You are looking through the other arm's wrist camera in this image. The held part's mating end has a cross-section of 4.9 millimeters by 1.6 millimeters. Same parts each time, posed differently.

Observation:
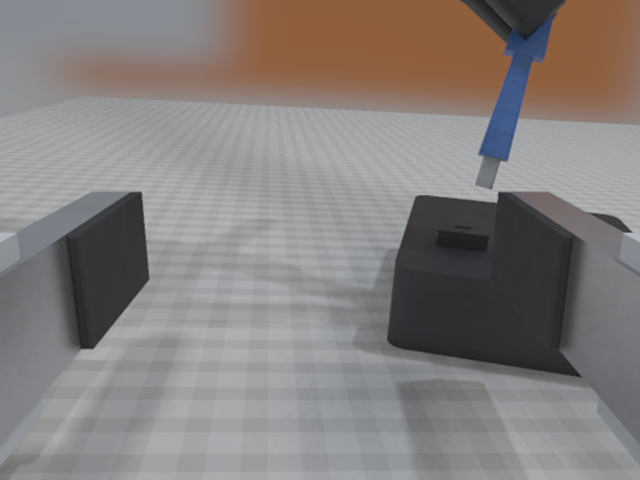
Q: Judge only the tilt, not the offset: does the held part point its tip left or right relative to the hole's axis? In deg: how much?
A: left, 8 deg
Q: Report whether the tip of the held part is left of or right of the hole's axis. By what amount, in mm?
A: right, 3.9 mm
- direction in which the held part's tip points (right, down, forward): [-0.26, 0.96, 0.11]

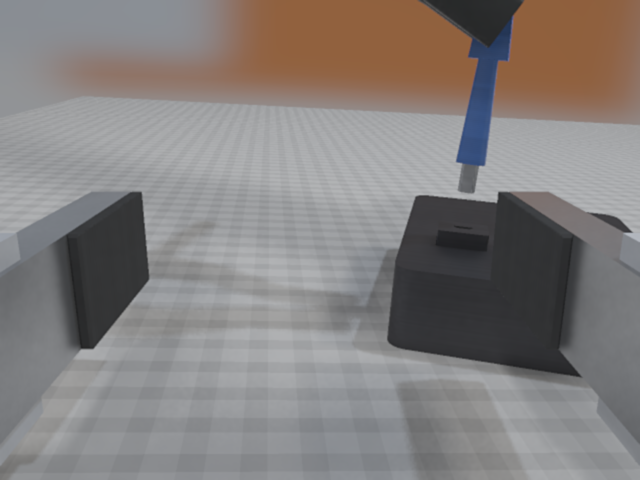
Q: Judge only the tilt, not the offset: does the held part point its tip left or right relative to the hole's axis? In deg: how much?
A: left, 2 deg
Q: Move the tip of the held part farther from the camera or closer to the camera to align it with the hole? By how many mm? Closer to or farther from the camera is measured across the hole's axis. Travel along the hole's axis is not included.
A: closer, 4.0 mm
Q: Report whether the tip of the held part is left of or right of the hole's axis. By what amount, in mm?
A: left, 0.7 mm
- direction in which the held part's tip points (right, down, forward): [-0.10, 0.95, 0.29]

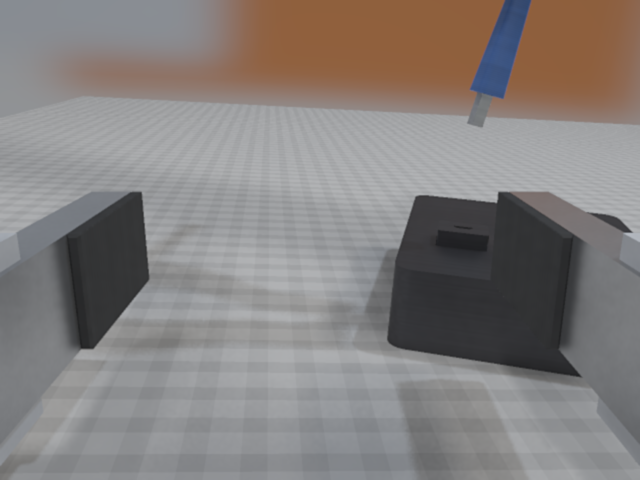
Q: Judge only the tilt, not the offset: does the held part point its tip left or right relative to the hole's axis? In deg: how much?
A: left, 11 deg
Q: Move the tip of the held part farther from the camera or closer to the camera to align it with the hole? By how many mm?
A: farther, 1.2 mm
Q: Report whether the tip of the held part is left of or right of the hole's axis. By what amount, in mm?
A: left, 0.4 mm
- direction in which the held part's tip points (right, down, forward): [-0.26, 0.93, 0.27]

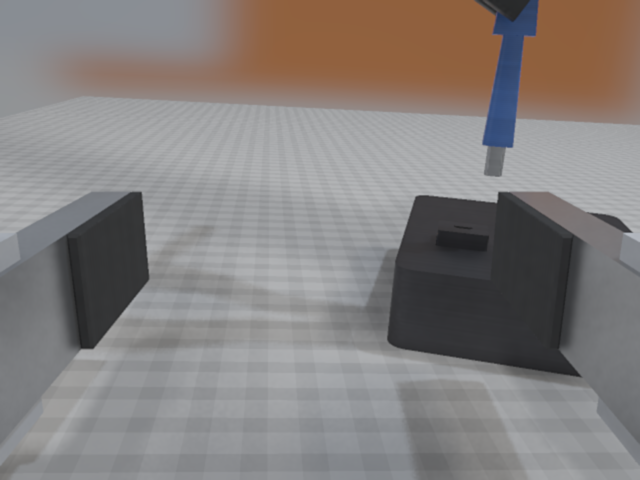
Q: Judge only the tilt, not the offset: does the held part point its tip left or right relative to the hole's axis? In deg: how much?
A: 0 deg
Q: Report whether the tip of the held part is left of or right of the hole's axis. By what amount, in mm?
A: right, 5.9 mm
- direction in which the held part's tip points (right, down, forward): [-0.05, 0.95, 0.31]
